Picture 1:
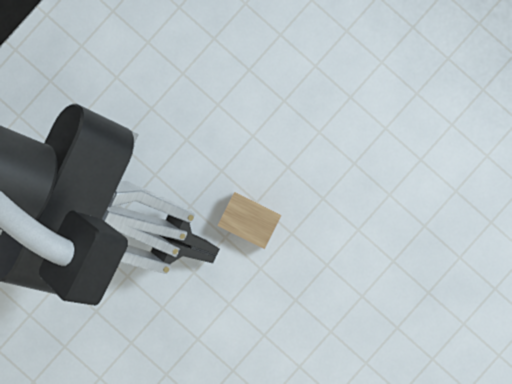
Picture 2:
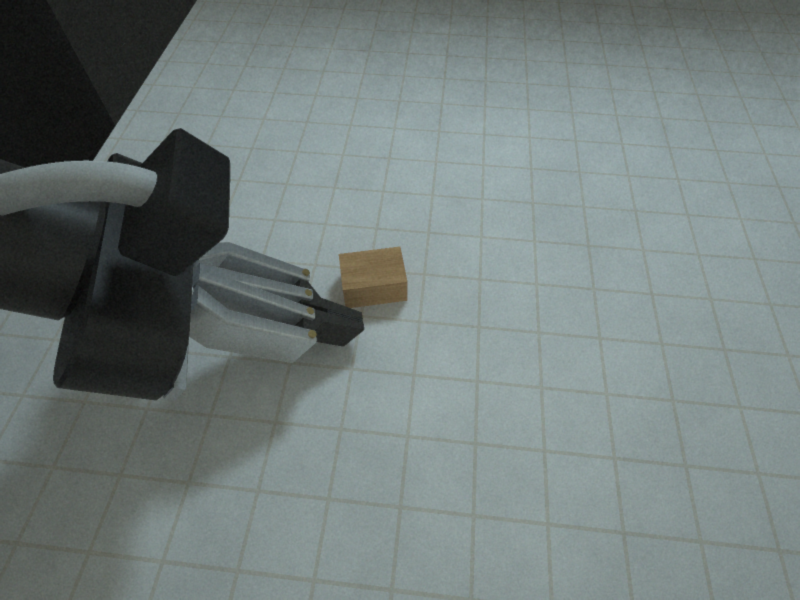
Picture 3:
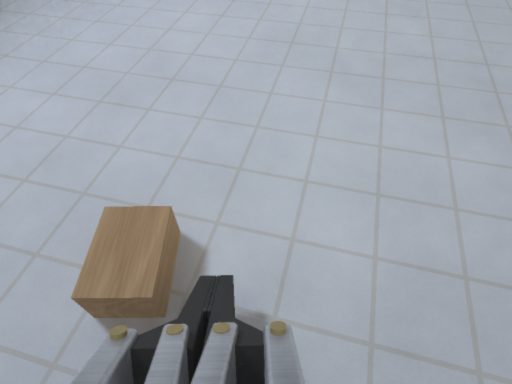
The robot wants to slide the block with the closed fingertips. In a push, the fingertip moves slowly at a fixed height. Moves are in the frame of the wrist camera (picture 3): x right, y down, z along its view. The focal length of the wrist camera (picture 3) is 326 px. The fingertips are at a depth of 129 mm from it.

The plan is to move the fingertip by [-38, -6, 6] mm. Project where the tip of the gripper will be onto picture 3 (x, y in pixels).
[127, 281]

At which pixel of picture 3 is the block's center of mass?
[134, 260]

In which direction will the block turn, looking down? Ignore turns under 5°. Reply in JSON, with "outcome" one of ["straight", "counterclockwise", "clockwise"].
{"outcome": "clockwise"}
